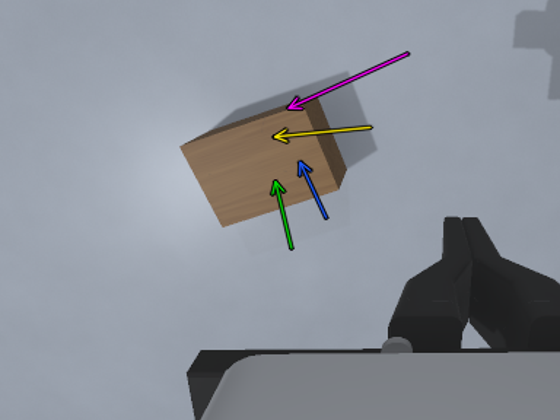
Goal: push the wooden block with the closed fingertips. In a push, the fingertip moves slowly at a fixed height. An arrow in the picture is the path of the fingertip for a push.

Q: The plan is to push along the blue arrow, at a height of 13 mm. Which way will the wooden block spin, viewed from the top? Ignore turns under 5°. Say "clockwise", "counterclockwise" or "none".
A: counterclockwise
